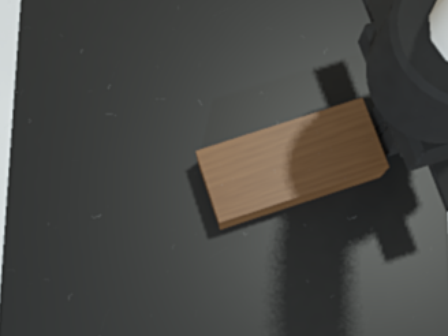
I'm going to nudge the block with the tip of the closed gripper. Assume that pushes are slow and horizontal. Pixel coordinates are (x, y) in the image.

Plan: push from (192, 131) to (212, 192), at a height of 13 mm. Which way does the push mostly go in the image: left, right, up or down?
down

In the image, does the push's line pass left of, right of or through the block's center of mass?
Left of it

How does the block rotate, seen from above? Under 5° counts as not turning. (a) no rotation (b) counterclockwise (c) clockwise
b
